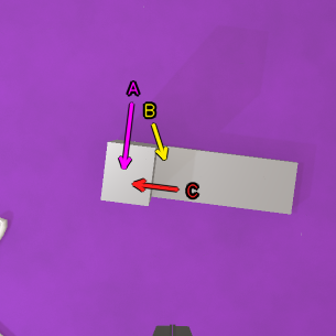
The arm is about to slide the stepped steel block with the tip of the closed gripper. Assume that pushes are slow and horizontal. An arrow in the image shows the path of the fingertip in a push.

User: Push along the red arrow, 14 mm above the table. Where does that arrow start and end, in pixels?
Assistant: From (176, 189) to (134, 184)

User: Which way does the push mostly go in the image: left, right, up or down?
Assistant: left

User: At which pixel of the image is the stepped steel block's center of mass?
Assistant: (167, 173)

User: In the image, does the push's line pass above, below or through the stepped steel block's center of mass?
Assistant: Below it

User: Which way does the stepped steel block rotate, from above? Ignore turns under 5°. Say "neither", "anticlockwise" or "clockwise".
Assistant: clockwise
